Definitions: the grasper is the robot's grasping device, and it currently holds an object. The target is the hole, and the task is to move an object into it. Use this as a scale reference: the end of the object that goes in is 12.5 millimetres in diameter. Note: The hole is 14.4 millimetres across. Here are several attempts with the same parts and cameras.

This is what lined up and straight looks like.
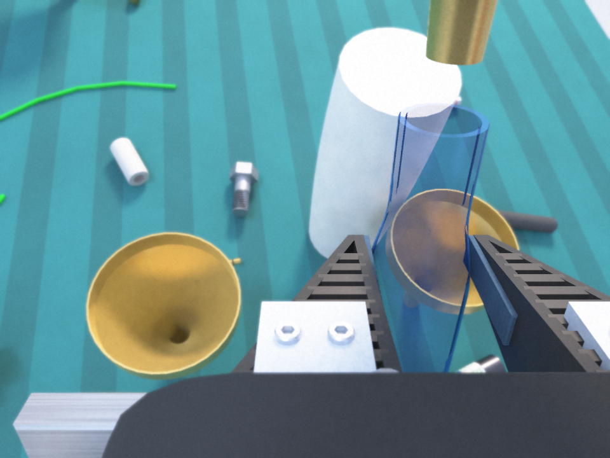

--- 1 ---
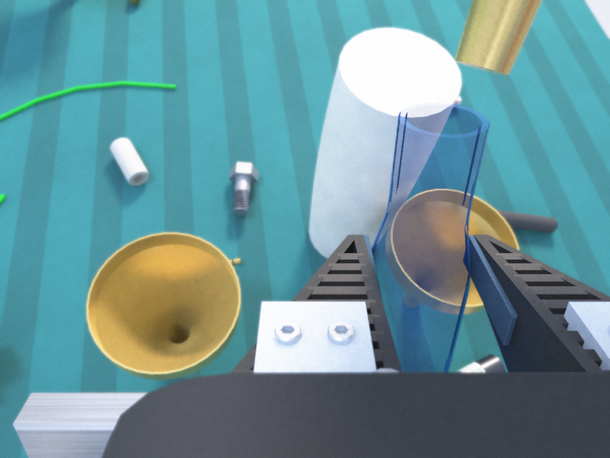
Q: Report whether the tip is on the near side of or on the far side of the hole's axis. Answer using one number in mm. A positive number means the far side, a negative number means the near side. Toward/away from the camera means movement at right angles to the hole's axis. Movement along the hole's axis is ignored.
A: 2.2
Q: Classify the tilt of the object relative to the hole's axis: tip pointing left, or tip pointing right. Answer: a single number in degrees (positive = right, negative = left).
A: -10
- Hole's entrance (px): [443, 118]
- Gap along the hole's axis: 9.6 mm

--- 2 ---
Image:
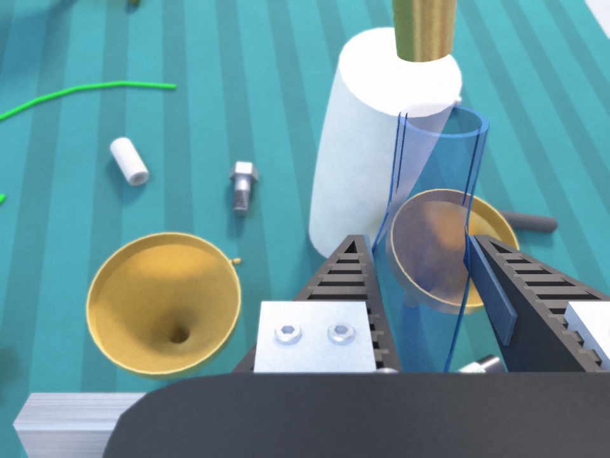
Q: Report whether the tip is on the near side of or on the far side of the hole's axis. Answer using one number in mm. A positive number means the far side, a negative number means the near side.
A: 1.0
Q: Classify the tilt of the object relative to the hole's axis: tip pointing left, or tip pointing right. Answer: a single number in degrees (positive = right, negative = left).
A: 7
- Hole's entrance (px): [443, 118]
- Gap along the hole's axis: 12.2 mm

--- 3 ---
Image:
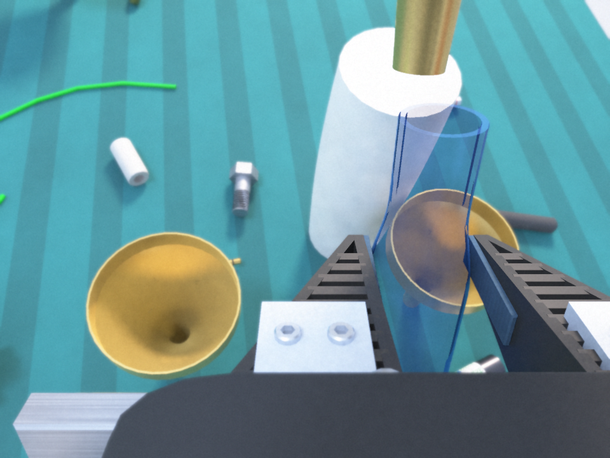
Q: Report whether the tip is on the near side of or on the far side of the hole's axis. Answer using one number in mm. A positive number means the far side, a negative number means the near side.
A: 2.9
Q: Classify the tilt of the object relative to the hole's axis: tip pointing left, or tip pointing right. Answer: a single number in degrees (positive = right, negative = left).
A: -1
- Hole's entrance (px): [443, 118]
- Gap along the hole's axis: 8.2 mm

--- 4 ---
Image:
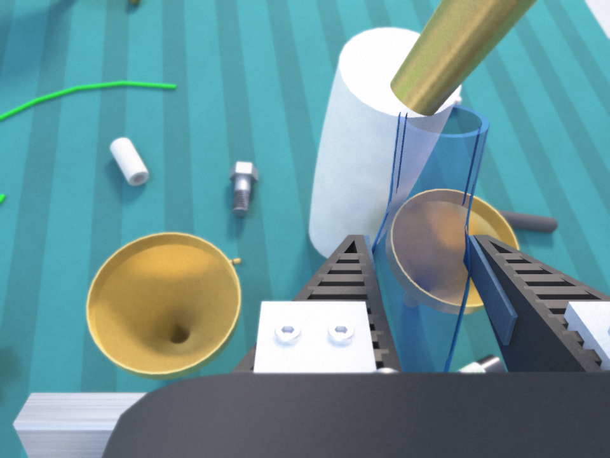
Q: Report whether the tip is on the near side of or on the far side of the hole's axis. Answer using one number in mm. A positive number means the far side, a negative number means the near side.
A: -3.6
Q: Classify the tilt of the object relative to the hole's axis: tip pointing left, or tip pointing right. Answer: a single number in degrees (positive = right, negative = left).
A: -29
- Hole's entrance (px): [443, 118]
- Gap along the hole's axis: 5.0 mm

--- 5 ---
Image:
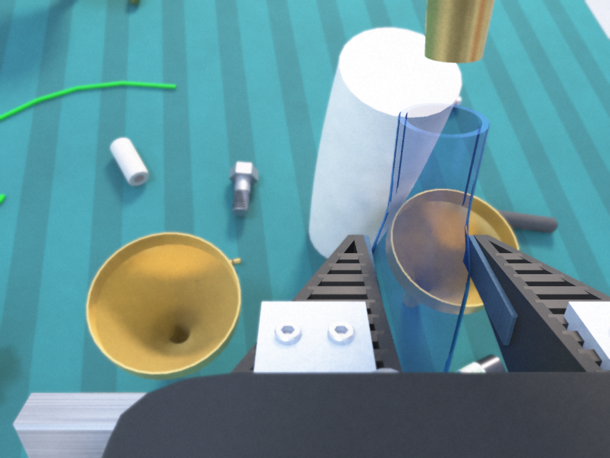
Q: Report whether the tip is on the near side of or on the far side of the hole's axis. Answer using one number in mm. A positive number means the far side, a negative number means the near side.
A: -0.7
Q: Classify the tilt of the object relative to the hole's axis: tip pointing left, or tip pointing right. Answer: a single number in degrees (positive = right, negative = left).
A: 2
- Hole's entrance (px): [443, 118]
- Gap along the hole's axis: 12.1 mm

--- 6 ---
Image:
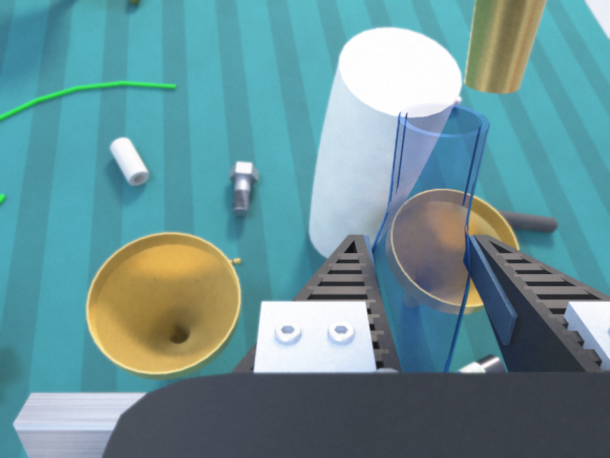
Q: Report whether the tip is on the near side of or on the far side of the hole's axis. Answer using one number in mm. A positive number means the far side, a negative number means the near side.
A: 4.4
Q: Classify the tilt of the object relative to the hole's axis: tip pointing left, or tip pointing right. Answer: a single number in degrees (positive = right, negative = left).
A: 0
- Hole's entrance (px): [443, 118]
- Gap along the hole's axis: 6.2 mm

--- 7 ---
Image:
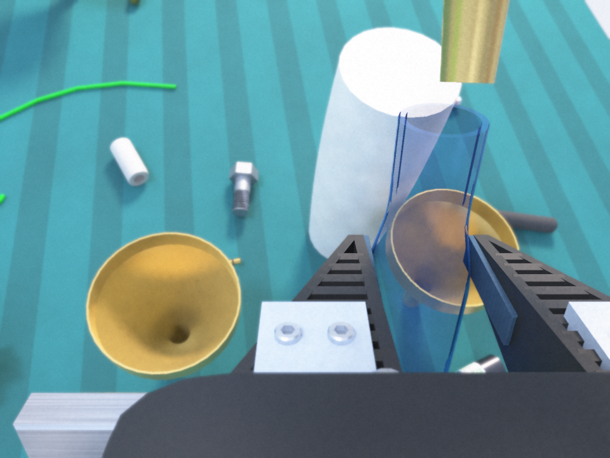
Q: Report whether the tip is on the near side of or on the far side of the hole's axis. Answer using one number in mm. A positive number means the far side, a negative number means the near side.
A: 3.8
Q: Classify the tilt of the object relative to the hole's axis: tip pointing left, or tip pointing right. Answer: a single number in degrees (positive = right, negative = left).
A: 4
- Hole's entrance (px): [443, 118]
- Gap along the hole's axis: 6.2 mm
